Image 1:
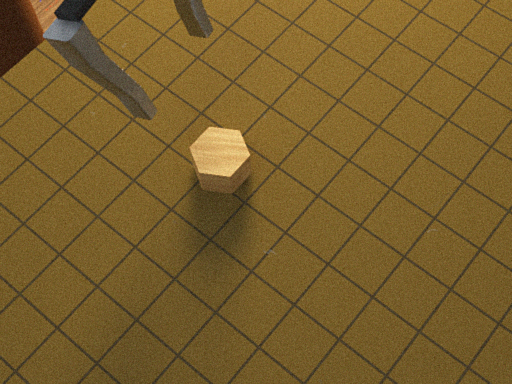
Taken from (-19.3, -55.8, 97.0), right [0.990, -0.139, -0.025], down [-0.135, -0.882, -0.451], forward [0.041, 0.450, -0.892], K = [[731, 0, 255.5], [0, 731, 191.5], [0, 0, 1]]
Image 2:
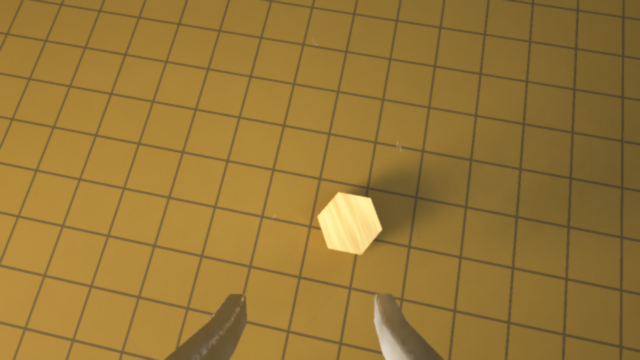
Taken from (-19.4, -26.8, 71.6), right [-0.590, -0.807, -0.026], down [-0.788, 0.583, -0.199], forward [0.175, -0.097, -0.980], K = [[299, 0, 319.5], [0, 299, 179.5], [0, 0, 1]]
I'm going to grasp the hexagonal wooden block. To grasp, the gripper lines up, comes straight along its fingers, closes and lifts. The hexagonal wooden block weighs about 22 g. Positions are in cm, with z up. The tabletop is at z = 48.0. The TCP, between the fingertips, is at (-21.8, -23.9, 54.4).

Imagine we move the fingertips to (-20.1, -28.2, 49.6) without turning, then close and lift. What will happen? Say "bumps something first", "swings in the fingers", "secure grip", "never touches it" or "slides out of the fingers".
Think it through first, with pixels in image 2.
Open fingertips: (300, 236) and (396, 235)
Their height above the table: 1.6 cm
Way in: clear.
The fingers overlap it by 1.5 cm from their tips.
Width at the pads: 4.1 cm
Once gripped, the pads press on it about 10° from head-on.
Weight: about 22 g
Center of mass: (348, 223)
The pads can hold that.
Answer: secure grip

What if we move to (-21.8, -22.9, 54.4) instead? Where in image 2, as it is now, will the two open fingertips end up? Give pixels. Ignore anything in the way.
(230, 321) and (359, 321)

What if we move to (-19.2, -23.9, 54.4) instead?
(220, 268) and (344, 268)
